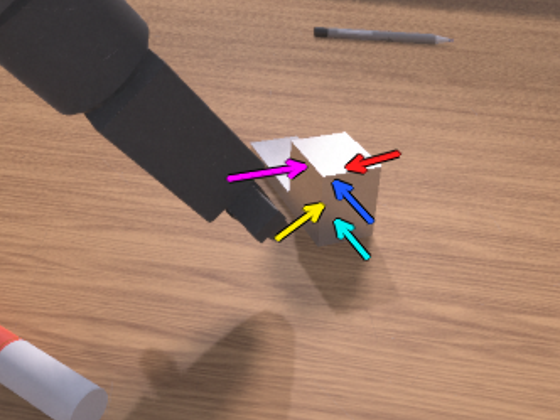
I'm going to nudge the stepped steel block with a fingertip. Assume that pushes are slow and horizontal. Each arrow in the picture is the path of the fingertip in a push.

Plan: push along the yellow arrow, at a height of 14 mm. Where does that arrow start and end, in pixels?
From (277, 238) to (321, 206)

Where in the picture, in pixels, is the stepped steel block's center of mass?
(320, 182)

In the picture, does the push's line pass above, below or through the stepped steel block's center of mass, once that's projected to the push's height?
Below it

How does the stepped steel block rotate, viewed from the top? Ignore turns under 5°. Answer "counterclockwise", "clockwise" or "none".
counterclockwise
